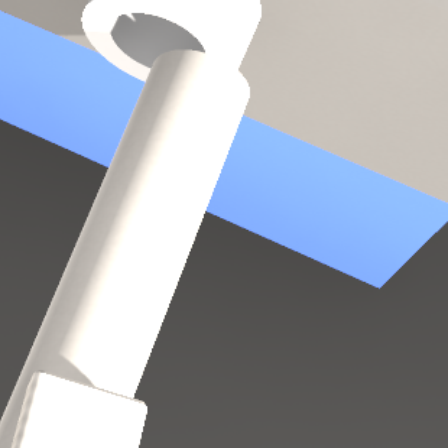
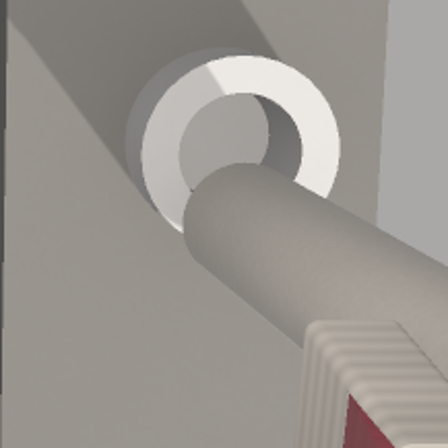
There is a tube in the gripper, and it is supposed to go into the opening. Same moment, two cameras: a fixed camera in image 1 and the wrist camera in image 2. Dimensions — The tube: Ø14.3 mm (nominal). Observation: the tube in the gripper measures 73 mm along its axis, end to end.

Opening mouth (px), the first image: (157, 44)
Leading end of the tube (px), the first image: (200, 81)
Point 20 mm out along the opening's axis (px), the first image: (105, 155)
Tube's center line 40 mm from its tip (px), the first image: (106, 312)
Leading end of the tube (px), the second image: (241, 221)
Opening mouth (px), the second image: (240, 153)
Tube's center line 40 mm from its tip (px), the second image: (391, 324)
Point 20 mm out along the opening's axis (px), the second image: (291, 185)
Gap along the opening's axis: 2.8 mm
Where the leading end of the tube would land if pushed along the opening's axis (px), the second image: (235, 216)
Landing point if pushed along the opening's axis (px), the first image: (207, 66)
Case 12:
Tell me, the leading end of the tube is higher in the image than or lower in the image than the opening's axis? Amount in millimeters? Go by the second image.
Lower, 7.7 mm
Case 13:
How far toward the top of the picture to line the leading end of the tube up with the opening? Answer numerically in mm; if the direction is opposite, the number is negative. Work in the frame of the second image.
7.7
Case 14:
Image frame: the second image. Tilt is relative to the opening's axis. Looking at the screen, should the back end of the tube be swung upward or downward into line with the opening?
upward
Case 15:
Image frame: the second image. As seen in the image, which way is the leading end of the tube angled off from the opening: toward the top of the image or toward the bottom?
top
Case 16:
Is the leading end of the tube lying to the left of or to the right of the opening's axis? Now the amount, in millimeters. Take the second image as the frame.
Left, 0.2 mm
